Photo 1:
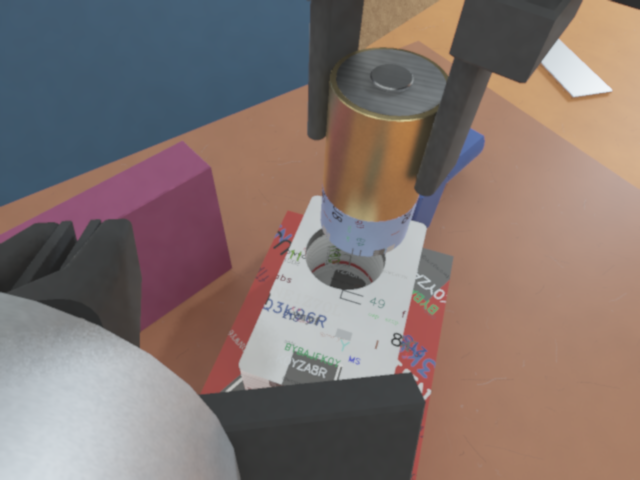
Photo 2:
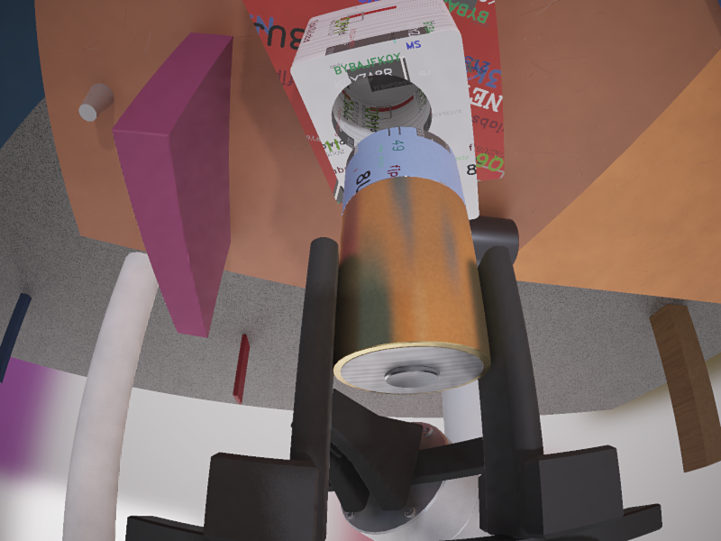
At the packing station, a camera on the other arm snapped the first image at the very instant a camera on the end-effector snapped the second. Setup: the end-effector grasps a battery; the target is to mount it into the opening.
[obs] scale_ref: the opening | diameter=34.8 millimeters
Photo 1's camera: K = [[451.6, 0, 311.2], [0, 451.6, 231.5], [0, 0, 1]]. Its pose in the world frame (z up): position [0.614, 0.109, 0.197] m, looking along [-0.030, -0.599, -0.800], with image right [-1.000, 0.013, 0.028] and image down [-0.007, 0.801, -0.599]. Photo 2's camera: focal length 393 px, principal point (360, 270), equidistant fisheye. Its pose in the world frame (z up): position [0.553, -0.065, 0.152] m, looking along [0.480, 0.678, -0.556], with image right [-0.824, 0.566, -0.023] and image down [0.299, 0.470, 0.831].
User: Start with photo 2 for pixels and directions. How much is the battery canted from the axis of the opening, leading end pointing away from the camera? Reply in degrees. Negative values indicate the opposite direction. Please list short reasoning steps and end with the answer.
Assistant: Leading end at (401, 171)
50 mm back along its center line: (410, 326)
If it were straight, that would be at (410, 326)
The difference has a component of 0.0 px nearer to the camera
At about 1.96 px/mm, that's 0.0 / 1.96 = 0.0 mm
Its tail end leans asin(0.0 / 50) = 0° that way
=> 0

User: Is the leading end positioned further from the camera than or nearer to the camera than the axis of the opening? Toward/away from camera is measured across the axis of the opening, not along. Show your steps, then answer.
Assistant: Photo 2: leading end at (401, 171), opening at (381, 118)
Photo 1: leading end at (363, 220), opening at (345, 254)
Let g be the gap along the axis, d the offset away from photo 2's camera, and s the offset to the right in photo 2
s ≈ 5.3 mm
In photo 2 it looks 15.9 mm out along the axis: 0.56 g + 0.83 d - 0.03 s = 15.9
In photo 1 it looks 13.8 mm out along the axis: 0.56 g - 0.78 d - 0.26 s = 13.8
Solving: g = 27.9 mm, d = 0.5 mm
=> further

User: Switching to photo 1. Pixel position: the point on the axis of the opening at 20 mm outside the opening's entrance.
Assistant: (349, 226)

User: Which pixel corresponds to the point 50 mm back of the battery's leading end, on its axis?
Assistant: (384, 113)

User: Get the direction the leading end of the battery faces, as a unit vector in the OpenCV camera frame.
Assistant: [-0.03, 0.60, 0.80]

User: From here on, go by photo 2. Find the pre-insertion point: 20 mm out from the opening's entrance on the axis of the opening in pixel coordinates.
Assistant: (382, 154)

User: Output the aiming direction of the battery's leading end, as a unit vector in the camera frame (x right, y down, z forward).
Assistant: [0.02, -0.83, 0.56]

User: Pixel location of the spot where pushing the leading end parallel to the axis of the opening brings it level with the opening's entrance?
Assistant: (397, 118)

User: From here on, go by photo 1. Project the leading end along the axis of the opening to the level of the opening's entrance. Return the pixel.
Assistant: (355, 260)

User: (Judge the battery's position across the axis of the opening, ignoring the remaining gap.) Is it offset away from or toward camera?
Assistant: Toward
